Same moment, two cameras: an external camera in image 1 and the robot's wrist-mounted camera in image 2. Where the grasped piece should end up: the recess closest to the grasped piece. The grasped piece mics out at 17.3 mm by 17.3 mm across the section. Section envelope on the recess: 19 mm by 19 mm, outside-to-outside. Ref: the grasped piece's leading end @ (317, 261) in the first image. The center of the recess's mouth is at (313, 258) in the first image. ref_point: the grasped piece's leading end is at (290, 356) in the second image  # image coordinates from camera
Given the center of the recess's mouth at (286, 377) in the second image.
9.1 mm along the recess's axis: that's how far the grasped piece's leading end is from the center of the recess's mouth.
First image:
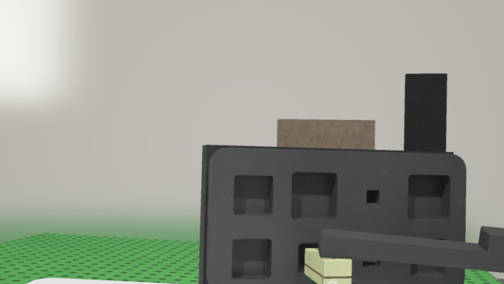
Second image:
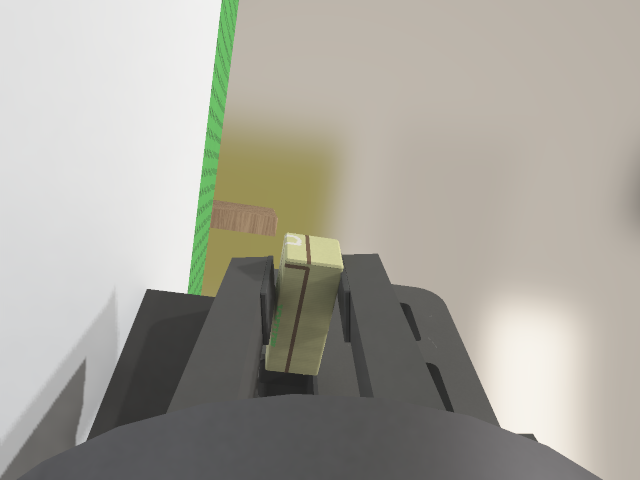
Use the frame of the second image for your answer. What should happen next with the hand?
It's lined up and straight, so slide it straight in.

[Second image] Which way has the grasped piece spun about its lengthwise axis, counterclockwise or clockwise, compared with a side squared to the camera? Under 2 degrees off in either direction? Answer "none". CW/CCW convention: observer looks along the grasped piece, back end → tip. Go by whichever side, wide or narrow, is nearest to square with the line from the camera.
counterclockwise
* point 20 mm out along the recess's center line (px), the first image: (322, 264)
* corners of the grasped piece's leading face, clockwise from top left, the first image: (305, 249), (328, 248), (328, 273), (305, 273)
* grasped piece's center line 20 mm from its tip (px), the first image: (326, 267)
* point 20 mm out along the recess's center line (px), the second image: (296, 331)
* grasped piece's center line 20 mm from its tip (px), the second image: (301, 308)
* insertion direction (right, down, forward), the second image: [-0.18, 0.86, 0.47]
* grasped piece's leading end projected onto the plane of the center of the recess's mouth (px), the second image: (286, 377)
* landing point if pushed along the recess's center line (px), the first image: (313, 258)

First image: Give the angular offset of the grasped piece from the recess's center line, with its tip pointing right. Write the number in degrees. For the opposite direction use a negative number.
0
